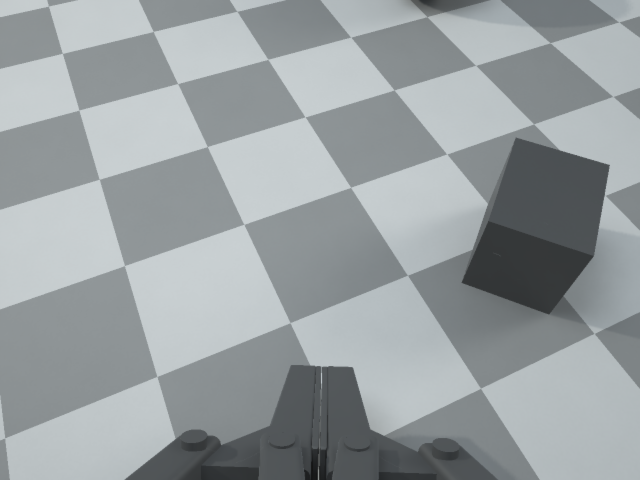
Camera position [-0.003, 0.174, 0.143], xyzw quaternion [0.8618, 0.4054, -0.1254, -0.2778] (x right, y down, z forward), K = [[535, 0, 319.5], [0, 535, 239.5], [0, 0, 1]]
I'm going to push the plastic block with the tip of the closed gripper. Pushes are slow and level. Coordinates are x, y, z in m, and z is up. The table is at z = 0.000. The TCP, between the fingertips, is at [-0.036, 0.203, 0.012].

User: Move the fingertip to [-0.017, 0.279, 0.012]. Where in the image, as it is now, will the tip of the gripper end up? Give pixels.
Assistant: [567, 284]

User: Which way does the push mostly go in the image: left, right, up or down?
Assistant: right

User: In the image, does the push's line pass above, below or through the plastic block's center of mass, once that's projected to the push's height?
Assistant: Below it

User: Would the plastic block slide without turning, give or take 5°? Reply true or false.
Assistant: false

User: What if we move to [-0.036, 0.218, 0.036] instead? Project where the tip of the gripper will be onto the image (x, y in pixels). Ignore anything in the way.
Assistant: [373, 323]

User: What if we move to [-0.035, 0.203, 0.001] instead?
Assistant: [322, 415]

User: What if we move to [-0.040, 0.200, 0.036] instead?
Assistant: [299, 356]
